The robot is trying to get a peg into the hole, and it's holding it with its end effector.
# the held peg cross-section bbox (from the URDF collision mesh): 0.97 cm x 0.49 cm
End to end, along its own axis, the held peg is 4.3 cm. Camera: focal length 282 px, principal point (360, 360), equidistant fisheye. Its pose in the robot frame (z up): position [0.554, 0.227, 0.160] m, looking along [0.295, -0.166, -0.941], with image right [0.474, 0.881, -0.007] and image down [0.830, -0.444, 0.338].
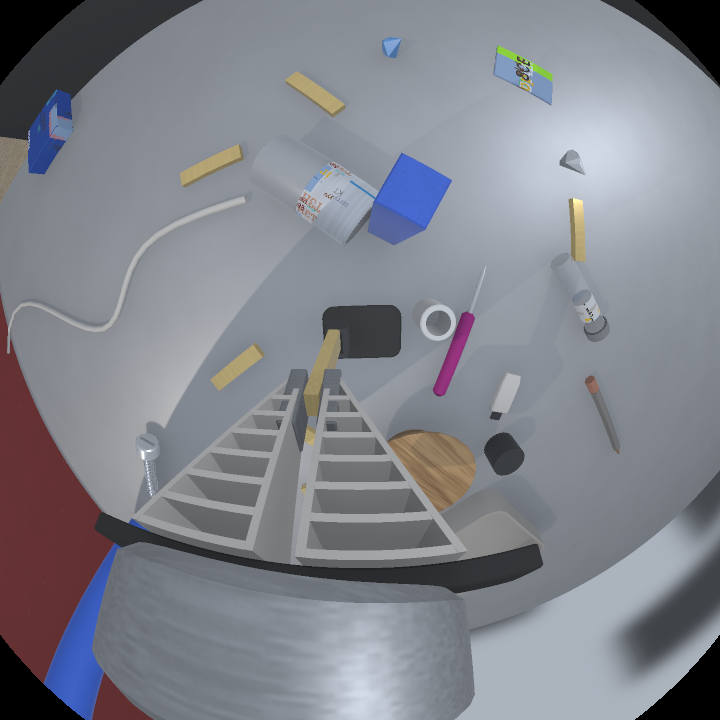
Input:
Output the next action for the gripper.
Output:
Tilt the peg's rear end 15 degrees closer to the camera, pivoting on its tip. Move the peg 1.6 mm right and 5.0 mm farther from the camera. Then push it straight in.
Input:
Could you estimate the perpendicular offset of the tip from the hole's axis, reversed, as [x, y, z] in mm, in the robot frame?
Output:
[4.6, -2.6, 0.0]
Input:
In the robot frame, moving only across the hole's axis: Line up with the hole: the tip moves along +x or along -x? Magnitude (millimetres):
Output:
4.6 mm +x
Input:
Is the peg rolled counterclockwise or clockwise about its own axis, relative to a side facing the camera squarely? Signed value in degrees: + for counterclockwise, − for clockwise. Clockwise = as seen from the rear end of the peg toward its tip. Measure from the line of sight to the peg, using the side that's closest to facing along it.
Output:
+20
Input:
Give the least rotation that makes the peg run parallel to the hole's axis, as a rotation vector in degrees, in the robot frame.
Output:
[-11, -10, 0]
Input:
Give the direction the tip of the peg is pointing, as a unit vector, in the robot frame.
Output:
[-0.18, 0.20, -0.96]
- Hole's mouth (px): (336, 344)
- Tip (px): (334, 339)
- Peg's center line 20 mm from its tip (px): (325, 365)
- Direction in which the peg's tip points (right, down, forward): [0.10, -0.56, 0.82]
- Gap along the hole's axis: 10.3 mm
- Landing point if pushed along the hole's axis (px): (336, 333)
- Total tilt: 15 degrees
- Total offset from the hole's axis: 5.3 mm
